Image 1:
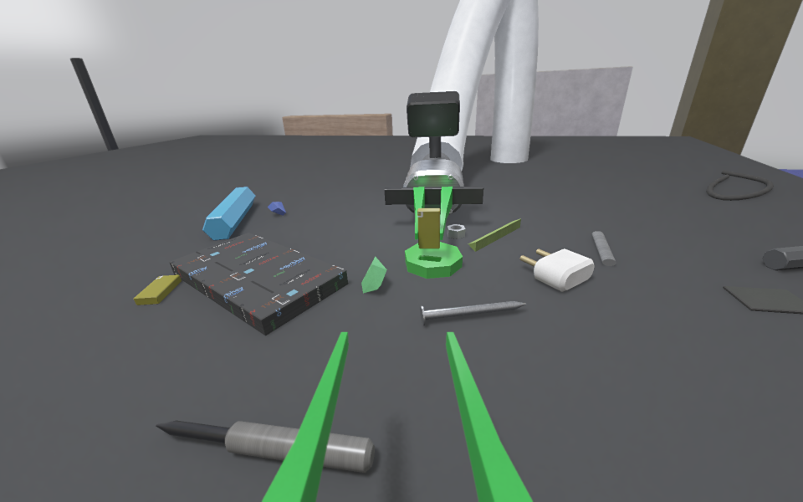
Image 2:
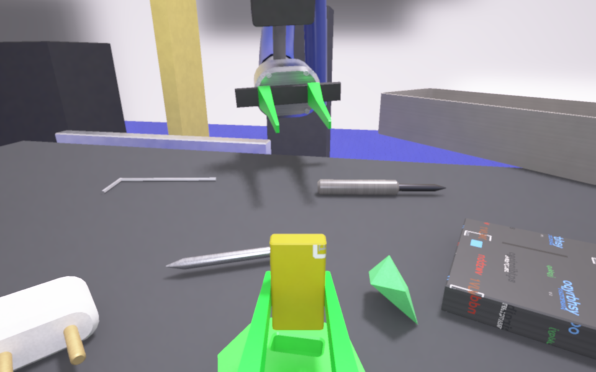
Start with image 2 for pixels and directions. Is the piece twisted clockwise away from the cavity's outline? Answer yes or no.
No
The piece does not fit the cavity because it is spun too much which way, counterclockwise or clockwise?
counterclockwise
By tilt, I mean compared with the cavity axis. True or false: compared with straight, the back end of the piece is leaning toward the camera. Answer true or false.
false
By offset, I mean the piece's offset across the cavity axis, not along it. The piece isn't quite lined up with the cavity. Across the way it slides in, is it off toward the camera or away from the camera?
toward
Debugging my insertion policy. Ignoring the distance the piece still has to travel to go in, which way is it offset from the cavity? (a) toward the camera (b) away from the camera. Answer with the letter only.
a
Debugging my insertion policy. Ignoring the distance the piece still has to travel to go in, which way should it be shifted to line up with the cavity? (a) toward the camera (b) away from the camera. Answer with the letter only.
b
